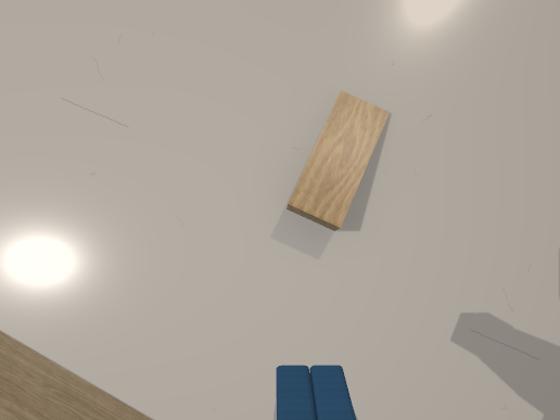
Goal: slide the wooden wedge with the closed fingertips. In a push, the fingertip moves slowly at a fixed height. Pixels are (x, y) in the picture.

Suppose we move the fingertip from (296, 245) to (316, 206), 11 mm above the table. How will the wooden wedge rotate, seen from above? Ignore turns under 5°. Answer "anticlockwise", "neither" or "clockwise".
neither
